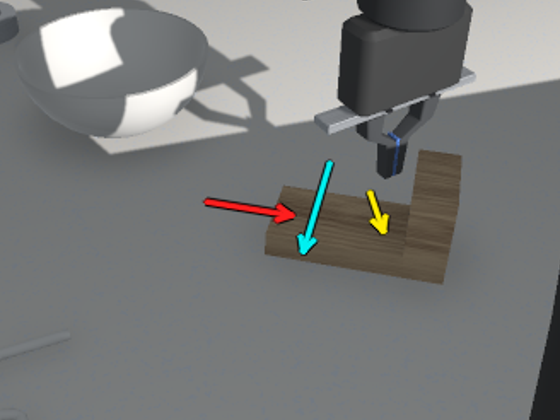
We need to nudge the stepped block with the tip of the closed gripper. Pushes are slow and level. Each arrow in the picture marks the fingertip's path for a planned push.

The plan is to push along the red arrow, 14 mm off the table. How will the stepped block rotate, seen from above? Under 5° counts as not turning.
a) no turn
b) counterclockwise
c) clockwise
a

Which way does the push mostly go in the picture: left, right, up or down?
right

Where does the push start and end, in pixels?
From (207, 201) to (291, 215)
